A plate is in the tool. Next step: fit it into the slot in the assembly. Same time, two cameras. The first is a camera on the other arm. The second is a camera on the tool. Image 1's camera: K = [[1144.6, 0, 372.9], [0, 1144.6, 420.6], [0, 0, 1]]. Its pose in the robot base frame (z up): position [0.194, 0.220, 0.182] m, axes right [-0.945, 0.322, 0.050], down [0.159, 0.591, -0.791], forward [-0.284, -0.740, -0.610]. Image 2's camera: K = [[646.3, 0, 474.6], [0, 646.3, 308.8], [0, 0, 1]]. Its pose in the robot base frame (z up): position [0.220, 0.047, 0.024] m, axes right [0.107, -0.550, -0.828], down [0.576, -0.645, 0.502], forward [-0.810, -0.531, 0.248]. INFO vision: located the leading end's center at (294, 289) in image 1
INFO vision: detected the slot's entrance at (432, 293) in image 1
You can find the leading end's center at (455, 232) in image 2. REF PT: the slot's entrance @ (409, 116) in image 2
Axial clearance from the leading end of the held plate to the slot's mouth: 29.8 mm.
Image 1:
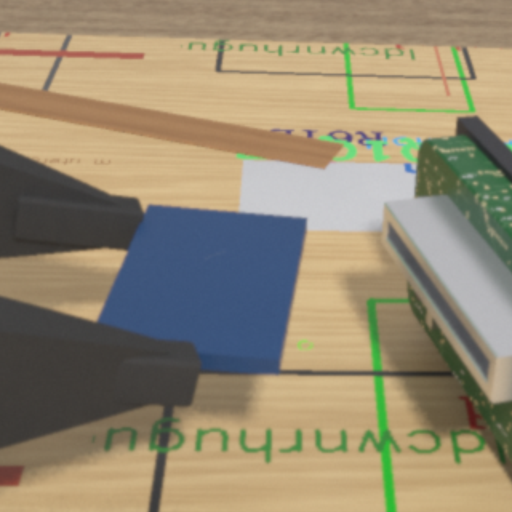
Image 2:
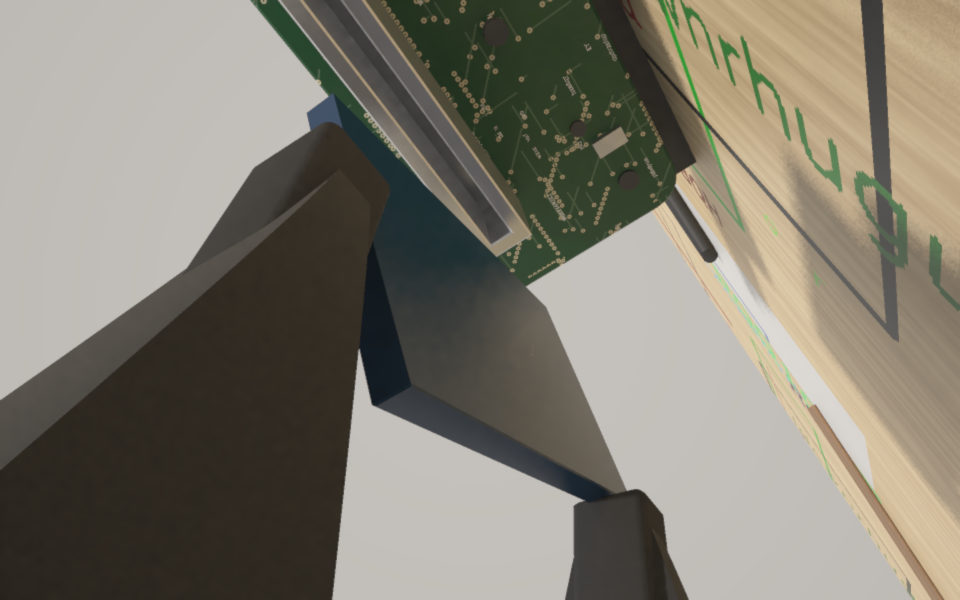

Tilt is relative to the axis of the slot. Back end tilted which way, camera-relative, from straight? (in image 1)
Away from the camera.
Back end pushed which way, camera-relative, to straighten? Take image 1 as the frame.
Toward the camera.
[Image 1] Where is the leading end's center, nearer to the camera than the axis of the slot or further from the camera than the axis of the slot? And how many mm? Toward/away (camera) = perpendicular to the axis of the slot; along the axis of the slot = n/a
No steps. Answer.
further, 9 mm
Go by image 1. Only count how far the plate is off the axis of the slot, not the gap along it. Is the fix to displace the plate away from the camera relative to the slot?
No
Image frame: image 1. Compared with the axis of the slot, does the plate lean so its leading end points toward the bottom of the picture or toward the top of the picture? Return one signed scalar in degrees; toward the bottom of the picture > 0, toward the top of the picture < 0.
+12
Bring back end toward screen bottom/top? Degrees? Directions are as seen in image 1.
Toward screen bottom, 12°
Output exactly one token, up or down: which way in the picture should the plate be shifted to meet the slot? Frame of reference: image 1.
down
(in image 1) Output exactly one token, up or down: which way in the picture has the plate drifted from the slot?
up
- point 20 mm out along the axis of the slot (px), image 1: (349, 305)
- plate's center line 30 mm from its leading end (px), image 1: (163, 278)
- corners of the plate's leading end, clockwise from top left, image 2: (306, 111), (332, 92), (545, 305), (527, 316)
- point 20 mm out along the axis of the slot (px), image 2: (412, 159)
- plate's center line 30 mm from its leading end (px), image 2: (516, 399)
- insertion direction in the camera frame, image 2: [-0.11, -0.58, 0.81]
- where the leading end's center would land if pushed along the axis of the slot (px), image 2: (442, 157)
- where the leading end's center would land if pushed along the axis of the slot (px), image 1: (417, 273)
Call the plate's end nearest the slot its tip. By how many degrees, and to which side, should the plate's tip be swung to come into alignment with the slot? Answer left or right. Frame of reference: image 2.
9 degrees, right
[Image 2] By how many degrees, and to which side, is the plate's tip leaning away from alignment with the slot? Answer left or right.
9 degrees, left
